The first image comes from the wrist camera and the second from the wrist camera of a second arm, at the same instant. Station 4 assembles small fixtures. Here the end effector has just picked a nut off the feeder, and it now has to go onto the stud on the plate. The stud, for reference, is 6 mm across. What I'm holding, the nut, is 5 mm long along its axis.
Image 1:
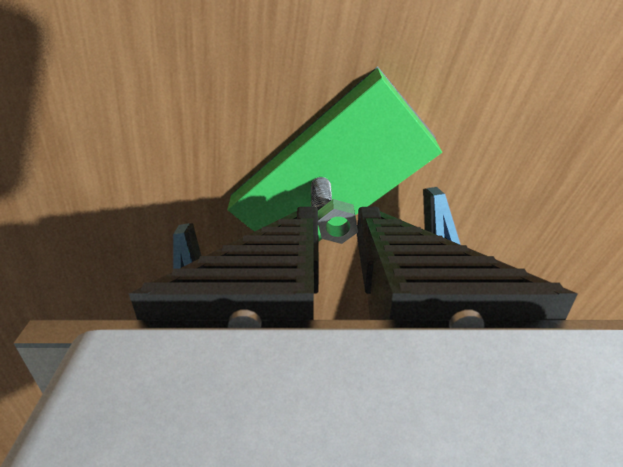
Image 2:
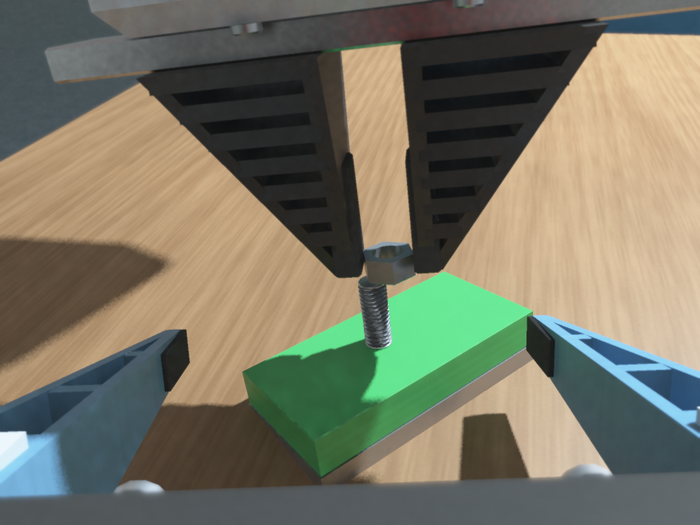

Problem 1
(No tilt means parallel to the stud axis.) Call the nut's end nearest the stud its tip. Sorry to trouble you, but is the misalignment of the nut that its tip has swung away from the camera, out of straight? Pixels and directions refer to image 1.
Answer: Yes
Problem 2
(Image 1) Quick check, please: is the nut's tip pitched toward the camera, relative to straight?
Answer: No
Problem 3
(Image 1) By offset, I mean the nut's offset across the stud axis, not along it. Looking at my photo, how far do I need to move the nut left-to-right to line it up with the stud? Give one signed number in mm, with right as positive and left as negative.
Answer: -4 mm
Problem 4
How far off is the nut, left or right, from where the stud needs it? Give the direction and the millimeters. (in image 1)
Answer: 4 mm right
